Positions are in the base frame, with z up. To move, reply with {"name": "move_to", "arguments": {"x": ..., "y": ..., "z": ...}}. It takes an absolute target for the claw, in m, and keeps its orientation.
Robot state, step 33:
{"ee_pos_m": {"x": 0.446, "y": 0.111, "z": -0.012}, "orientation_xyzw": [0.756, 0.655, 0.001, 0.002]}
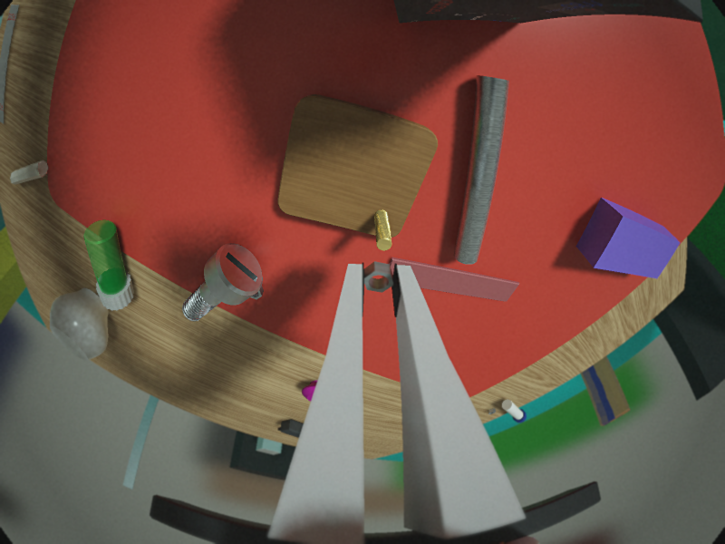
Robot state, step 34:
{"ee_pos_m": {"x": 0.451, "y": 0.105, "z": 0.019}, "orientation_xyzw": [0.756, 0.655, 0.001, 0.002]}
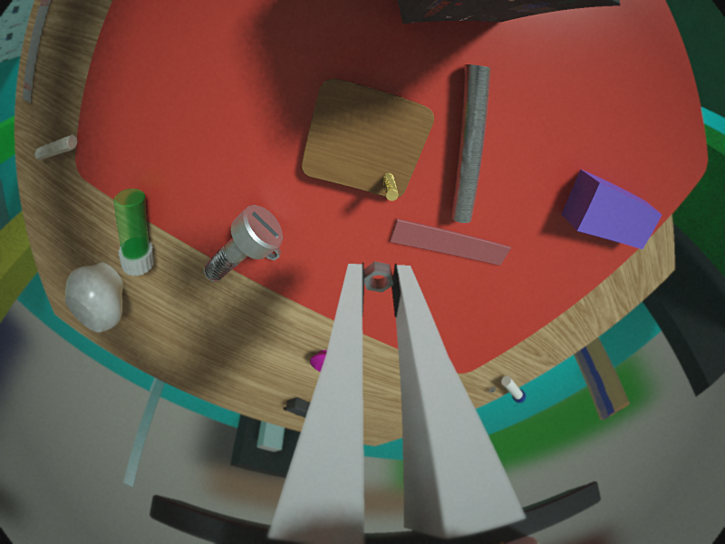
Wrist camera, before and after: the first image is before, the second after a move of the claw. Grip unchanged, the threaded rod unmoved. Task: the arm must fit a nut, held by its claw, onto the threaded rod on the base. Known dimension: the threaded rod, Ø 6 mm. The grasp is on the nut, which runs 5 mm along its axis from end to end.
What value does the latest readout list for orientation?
[0.756, 0.655, 0.001, 0.002]
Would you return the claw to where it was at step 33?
{"name": "move_to", "arguments": {"x": 0.446, "y": 0.111, "z": -0.012}}
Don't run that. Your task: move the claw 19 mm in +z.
{"name": "move_to", "arguments": {"x": 0.451, "y": 0.105, "z": 0.038}}
